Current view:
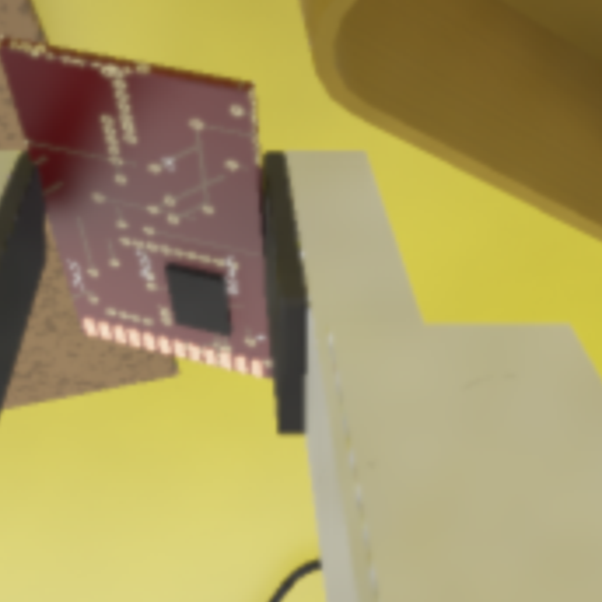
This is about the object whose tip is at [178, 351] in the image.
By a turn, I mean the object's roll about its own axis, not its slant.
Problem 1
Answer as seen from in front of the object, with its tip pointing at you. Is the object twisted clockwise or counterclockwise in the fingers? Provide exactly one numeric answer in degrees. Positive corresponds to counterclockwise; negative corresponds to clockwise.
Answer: 17.6
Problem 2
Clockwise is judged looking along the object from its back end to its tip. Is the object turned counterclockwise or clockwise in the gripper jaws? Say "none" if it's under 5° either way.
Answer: clockwise
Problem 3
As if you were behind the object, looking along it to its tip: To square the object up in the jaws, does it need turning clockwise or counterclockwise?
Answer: counterclockwise
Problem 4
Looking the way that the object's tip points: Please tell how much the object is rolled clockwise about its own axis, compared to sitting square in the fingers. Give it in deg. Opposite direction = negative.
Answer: 17.6
